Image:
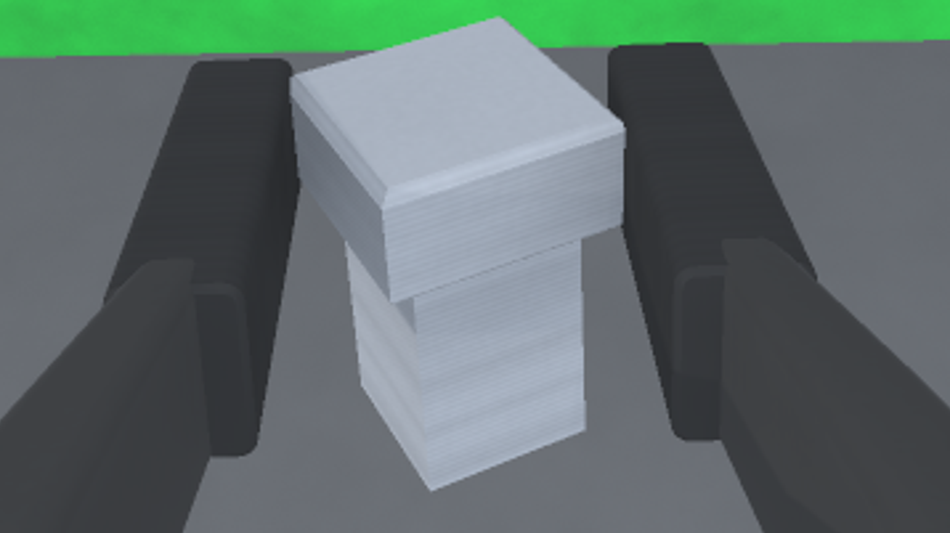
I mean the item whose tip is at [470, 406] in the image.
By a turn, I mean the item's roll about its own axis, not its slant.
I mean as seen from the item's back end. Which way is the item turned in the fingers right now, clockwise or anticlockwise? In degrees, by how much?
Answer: 25 degrees anticlockwise
